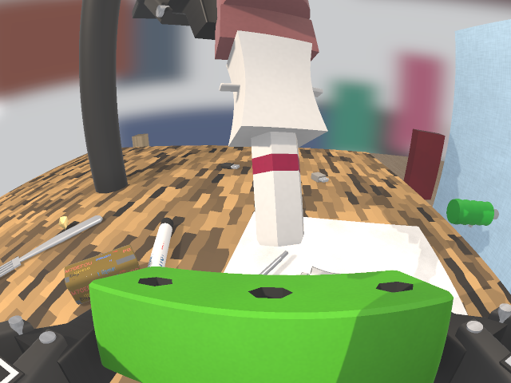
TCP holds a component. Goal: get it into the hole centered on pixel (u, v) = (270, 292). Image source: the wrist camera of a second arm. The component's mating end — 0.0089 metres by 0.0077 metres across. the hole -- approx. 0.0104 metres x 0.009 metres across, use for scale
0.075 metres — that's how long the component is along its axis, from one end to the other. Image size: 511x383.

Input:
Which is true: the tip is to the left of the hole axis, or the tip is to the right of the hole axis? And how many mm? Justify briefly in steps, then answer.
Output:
Tip at (281, 242), hole at (270, 292)
Gap along the axis ≈ 12.5 mm
Pushed straight in, it lands at (280, 309)
Its miss has a component of 10.4 px right
Scale that way ≈ 4.92 px/mm
Offset = 10.4 / 4.92 = 2.1 mm
Final answer: Right, 2.1 mm
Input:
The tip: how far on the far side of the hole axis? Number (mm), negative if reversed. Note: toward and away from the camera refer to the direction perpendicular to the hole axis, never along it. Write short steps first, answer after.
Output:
Tip at (281, 242), hole at (270, 292)
Gap along the axis ≈ 12.5 mm
Pushed straight in, it lands at (280, 309)
Its miss has a component of 17.3 px to the near side
Scale that way ≈ 1.49 px/mm
Offset = 17.3 / 1.49 = 11.6 mm
Final answer: -11.6
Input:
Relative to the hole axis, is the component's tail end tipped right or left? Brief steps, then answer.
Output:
Tip at (281, 242)
50 mm back along its center line: (262, 13)
If it were straight, that would be at (275, 25)
The difference has a component of 11.8 px left
At about 4.22 px/mm, that's 11.8 / 4.22 = 2.8 mm
Its tail end leans asin(2.8 / 50) = 3° that way, so its tip points right
Final answer: Left
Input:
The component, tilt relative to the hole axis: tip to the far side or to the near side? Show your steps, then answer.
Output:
Tip at (281, 242)
50 mm back along its center line: (262, 13)
If it were straight, that would be at (275, 25)
The difference has a component of 12.2 px to the near side
At about 2.96 px/mm, that's 12.2 / 2.96 = 4.1 mm
Its tail end leans asin(4.1 / 50) = 5° that way, so its tip points to the far side
Final answer: Far side
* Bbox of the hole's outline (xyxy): [248, 287, 291, 298]
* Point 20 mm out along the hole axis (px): (270, 205)
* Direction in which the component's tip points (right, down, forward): [0.06, 1.00, -0.06]
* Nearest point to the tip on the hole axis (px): (270, 238)
